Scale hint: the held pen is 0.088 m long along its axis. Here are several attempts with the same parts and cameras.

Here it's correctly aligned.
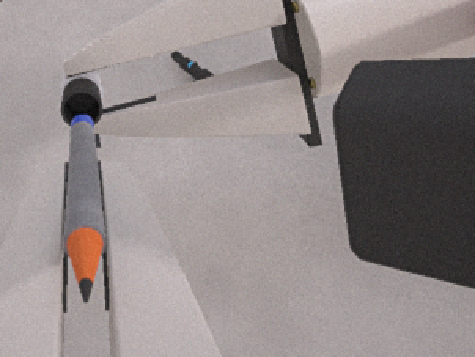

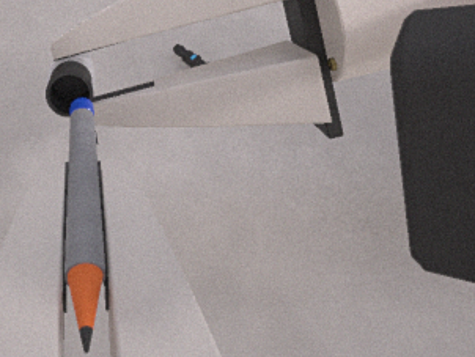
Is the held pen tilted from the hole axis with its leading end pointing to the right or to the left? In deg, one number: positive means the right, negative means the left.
-1
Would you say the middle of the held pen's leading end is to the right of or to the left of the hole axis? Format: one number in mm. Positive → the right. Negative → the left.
5.1
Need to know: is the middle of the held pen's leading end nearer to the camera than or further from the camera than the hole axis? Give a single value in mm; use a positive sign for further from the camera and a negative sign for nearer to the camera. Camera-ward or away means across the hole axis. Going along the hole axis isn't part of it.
4.4
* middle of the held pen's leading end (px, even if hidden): (82, 106)
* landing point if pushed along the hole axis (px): (82, 106)
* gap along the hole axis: 0.9 mm

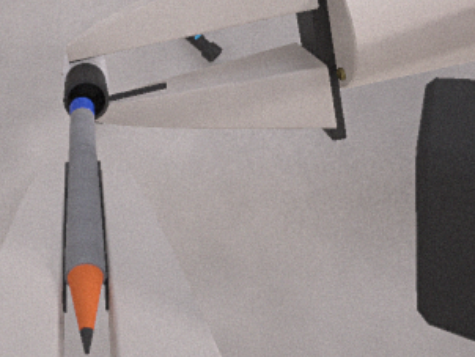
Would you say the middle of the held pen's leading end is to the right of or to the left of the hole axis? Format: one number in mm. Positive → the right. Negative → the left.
-1.9
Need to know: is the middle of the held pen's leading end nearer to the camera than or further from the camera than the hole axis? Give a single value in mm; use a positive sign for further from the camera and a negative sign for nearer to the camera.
-0.1
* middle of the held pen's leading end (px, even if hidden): (81, 106)
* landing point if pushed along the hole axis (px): (81, 100)
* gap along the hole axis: 5.6 mm

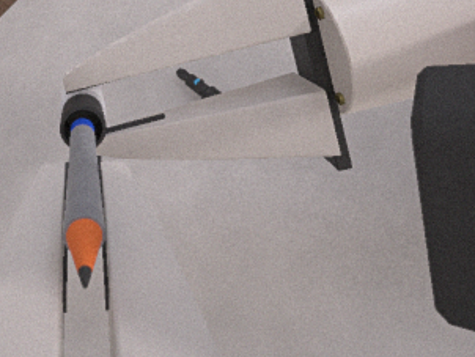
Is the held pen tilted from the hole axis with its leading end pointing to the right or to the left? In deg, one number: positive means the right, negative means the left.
0
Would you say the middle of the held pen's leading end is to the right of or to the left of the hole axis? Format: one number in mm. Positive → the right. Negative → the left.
-0.3
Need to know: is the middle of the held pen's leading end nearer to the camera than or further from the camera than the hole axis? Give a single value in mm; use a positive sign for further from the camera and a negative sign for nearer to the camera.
0.1
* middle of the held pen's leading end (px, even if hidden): (82, 129)
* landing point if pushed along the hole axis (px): (82, 128)
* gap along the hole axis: 0.2 mm

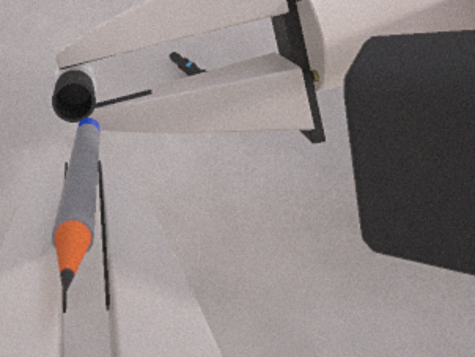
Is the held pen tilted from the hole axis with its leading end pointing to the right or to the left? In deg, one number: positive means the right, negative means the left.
4
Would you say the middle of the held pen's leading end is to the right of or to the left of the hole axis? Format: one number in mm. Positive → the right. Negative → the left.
5.9
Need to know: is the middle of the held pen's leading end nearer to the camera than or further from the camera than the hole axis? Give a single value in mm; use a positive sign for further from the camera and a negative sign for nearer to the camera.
7.4
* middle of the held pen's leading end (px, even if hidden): (89, 128)
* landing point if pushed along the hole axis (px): (88, 118)
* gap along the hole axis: 12.0 mm

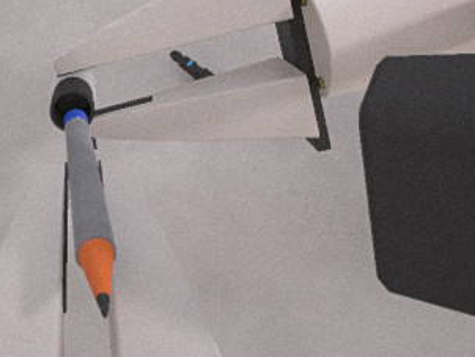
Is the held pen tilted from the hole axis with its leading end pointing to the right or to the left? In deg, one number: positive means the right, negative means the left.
-4
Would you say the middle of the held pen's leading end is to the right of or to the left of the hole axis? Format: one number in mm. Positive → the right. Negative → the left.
1.5
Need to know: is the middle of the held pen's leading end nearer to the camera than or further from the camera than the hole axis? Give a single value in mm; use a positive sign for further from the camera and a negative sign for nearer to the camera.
1.0
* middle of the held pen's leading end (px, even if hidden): (75, 119)
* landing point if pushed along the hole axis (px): (75, 113)
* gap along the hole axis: 7.1 mm
